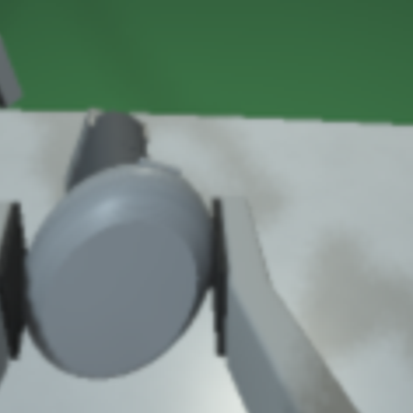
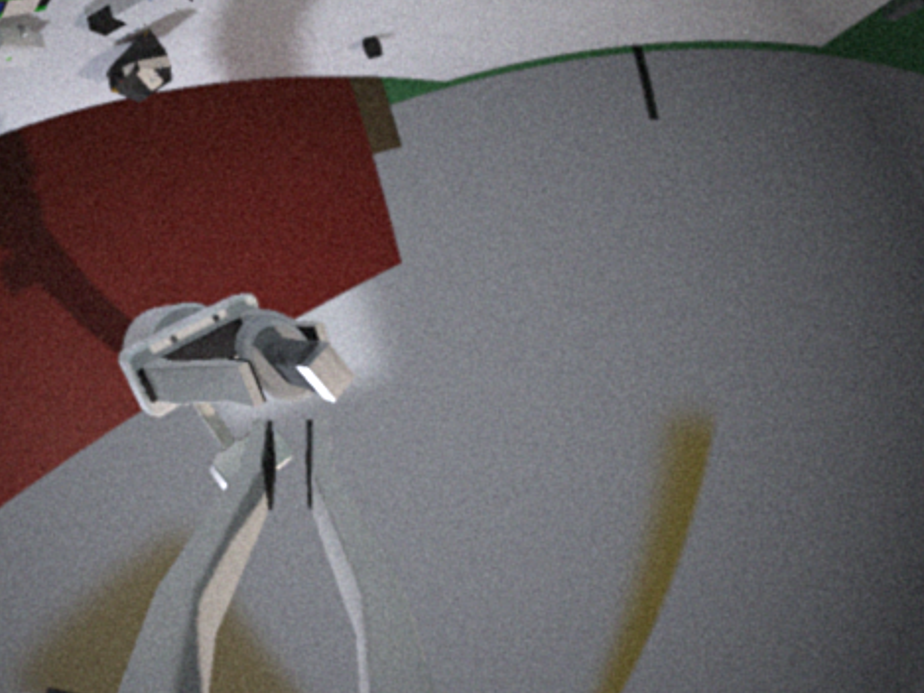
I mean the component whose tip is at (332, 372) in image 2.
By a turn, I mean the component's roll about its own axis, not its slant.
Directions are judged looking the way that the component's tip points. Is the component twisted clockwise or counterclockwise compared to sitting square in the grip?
clockwise

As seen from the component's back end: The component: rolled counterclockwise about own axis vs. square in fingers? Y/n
no
